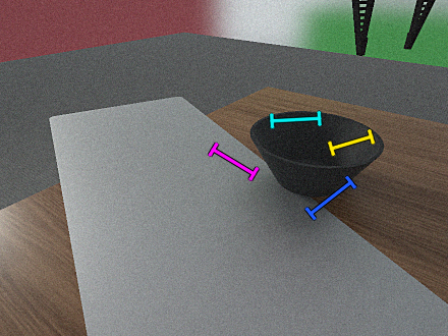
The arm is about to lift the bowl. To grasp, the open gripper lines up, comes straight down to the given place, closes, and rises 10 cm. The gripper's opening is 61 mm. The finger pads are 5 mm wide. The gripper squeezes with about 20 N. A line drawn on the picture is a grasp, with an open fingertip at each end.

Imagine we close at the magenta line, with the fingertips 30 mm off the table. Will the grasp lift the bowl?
No.
